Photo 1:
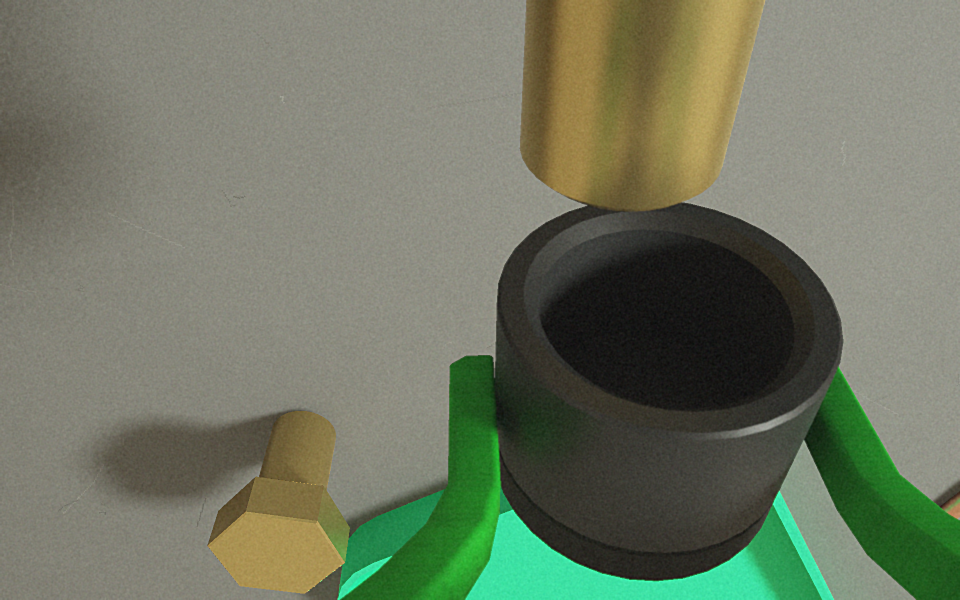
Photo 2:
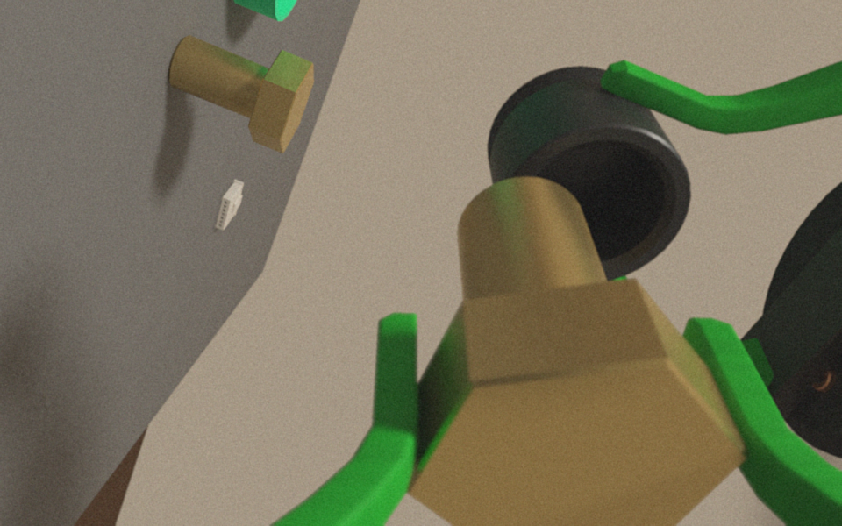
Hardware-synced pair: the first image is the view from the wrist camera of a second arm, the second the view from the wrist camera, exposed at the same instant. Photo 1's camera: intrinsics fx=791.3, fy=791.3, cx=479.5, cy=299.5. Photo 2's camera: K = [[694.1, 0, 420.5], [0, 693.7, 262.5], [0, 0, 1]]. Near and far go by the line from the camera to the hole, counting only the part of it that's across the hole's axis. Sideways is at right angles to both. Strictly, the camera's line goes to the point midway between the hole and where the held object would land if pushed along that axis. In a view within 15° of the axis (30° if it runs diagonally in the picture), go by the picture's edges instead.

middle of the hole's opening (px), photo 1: [666, 298]
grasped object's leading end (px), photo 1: [618, 157]
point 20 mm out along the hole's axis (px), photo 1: [709, 111]
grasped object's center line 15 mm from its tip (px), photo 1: [640, 12]
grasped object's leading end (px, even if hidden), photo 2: [519, 228]
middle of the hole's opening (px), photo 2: [594, 212]
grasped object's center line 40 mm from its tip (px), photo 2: [562, 426]
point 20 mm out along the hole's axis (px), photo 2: [623, 286]
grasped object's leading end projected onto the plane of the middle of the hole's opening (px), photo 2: [514, 204]
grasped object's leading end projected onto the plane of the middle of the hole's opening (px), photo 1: [610, 212]
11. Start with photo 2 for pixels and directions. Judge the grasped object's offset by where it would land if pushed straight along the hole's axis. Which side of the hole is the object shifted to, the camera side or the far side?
The camera side, 6 mm.
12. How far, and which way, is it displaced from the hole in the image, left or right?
12 mm left
